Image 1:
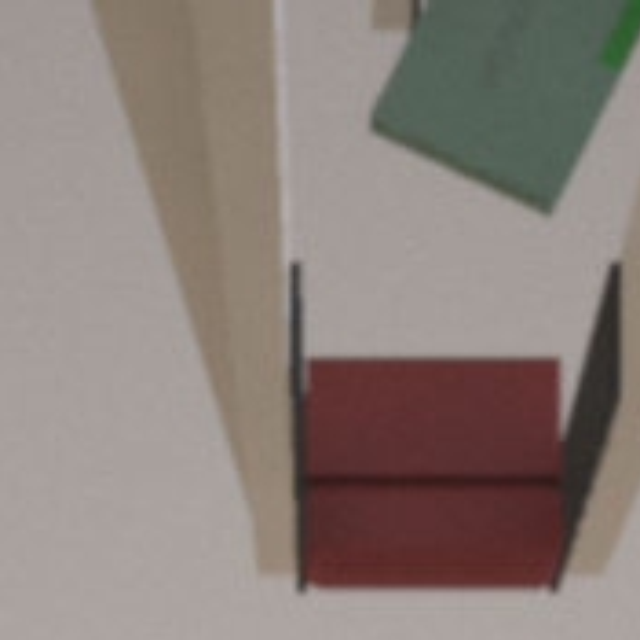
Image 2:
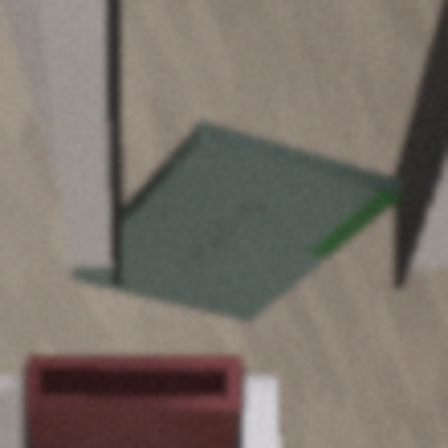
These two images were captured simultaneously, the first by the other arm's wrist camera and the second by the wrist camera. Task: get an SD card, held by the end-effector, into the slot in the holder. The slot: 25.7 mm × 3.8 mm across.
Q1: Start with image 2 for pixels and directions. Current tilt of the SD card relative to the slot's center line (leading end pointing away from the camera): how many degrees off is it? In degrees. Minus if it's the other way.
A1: -1

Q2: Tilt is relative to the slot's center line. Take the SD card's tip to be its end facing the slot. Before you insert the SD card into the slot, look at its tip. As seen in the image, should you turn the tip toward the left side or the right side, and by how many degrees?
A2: The right side, 26 degrees

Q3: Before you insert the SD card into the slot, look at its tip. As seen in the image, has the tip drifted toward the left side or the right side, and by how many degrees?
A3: The left side, 26 degrees

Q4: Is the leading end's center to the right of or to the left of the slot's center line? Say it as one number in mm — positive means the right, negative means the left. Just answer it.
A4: 3

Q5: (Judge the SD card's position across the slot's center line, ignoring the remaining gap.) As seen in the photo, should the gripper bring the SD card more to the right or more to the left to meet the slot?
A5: It should bring it more to the left.

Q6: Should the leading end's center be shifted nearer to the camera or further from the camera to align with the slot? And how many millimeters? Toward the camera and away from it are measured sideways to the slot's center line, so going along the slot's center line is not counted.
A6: 0 mm

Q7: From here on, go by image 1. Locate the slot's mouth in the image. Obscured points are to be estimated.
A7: (430, 378)

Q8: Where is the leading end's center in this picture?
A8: (459, 168)

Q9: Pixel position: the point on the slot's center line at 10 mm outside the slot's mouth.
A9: (430, 295)

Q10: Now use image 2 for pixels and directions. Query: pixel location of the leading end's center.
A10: (161, 294)

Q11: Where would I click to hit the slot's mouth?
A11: (133, 382)

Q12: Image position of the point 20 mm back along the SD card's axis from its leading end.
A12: (246, 215)

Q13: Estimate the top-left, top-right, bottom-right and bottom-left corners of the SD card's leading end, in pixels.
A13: (70, 263), (248, 306), (248, 323), (70, 281)

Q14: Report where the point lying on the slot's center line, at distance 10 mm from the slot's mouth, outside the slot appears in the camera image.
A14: (133, 350)

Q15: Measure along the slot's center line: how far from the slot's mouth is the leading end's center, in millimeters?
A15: 25 mm

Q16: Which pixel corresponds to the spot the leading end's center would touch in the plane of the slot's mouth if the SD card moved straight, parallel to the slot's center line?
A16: (158, 381)

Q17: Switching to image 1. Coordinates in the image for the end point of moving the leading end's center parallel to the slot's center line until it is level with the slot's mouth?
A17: (460, 379)

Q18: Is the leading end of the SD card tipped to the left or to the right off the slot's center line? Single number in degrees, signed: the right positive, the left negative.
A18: -26

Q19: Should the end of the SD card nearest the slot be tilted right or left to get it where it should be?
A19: right

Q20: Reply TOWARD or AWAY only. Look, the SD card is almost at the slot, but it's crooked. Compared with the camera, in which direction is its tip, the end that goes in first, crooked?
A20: TOWARD

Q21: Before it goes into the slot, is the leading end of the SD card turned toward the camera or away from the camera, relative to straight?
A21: toward
